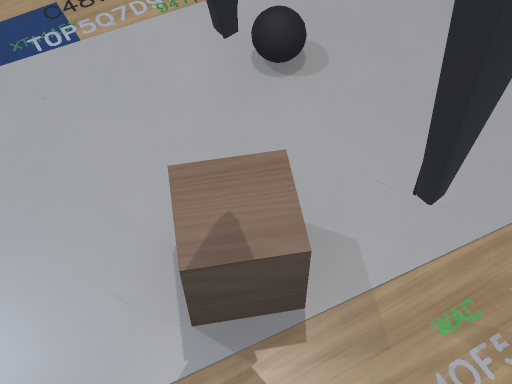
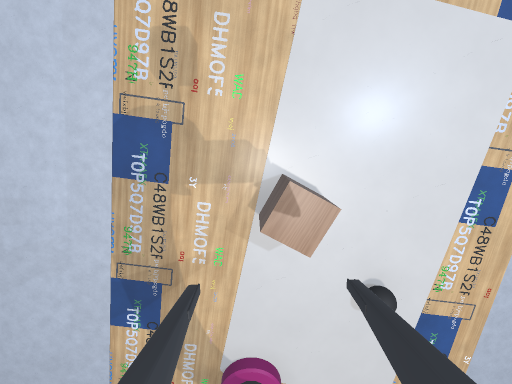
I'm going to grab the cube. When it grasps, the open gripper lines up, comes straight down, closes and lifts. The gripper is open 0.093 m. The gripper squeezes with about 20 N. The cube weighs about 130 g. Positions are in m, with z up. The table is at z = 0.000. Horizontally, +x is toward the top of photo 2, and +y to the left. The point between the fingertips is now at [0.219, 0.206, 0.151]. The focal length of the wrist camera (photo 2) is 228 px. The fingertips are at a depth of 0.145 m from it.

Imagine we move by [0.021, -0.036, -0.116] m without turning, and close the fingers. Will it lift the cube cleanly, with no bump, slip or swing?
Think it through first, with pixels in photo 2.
Open fingertips: [255, 207] and [338, 205]
Their height above the table: 0.035 m
Way in: clear.
The fingers overlap it by 0.025 m from their tips.
Width at the pads: 0.073 m
Once gripped, the pads press on it about 15° from head-on.
Weight: about 130 g
Center of mass: [295, 212], 0.011 m horizontally from the middle of where it's gripped
The pads can hold that.
Answer: Yes
